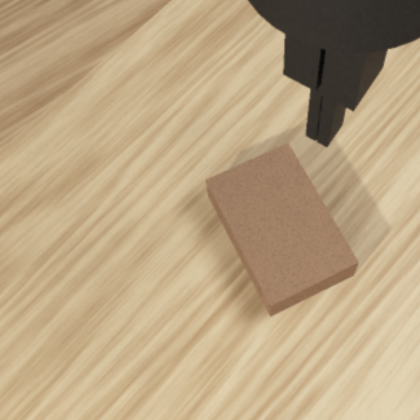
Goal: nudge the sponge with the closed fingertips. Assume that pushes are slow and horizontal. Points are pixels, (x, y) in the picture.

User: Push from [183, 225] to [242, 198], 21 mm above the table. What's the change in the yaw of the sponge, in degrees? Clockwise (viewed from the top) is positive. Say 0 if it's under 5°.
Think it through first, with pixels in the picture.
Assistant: In the picture, it goes mostly right.
The center of mass is at [279, 227].
The push's line passes above the center of mass.
Pushing right, above the center of mass, turns it clockwise.
Answer: 20
